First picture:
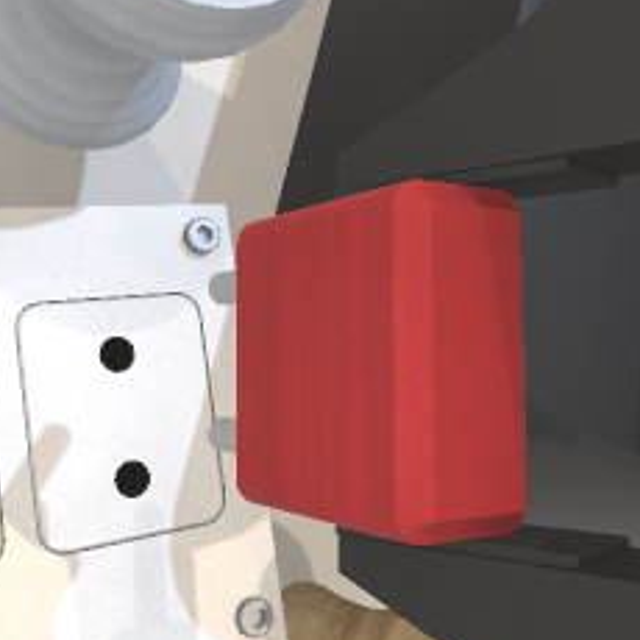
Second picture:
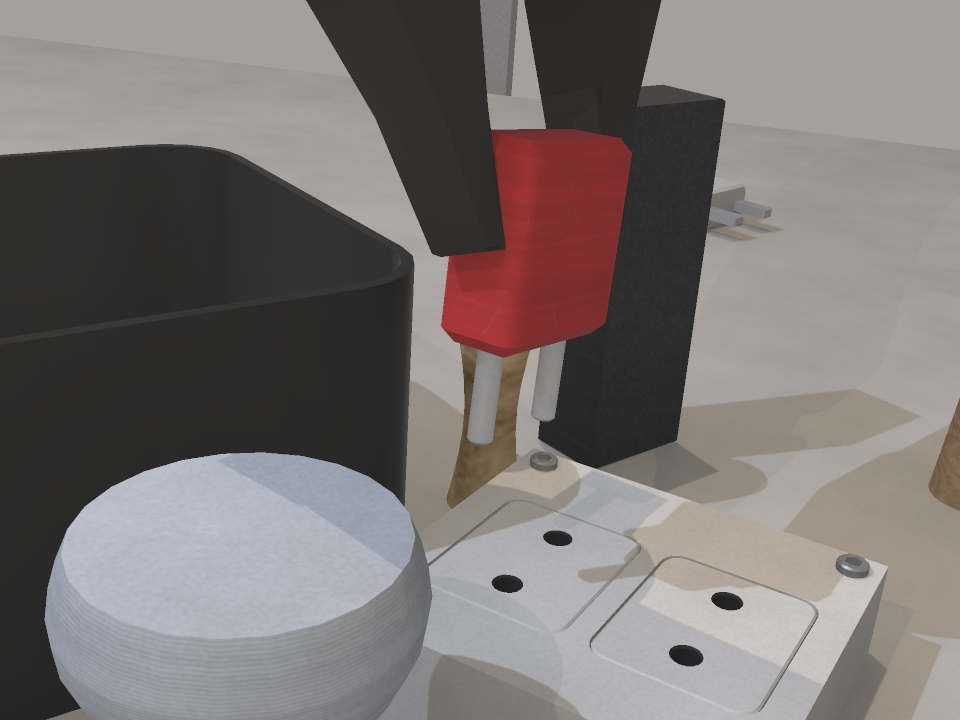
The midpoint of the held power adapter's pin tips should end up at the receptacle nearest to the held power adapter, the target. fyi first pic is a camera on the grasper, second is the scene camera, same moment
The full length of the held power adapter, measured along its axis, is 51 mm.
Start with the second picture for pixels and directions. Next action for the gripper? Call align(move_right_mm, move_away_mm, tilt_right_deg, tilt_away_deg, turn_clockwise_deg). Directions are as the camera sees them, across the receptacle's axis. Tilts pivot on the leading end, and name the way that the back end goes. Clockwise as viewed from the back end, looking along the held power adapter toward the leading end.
align(5.8, 2.2, -3, -6, -6)
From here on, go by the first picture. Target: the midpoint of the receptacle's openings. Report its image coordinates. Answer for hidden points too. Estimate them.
(124, 416)
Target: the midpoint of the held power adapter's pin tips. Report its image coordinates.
(221, 360)
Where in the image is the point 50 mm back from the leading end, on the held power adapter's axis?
(472, 359)
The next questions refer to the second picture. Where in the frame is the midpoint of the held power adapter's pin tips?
(512, 429)
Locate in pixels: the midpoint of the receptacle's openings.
(533, 560)
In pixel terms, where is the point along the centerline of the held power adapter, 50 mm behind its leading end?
(551, 139)
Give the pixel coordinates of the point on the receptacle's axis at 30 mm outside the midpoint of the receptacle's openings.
(547, 413)
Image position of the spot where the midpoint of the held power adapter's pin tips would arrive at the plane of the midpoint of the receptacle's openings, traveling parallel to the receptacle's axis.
(501, 563)
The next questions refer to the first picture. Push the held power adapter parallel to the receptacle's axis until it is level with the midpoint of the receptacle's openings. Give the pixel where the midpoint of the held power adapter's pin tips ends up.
(146, 382)
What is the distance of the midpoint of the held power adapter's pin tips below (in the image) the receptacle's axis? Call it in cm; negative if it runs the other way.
-0.41
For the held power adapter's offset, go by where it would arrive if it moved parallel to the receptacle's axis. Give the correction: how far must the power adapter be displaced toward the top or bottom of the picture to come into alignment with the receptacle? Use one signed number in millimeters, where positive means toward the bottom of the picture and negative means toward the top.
+4.1 mm
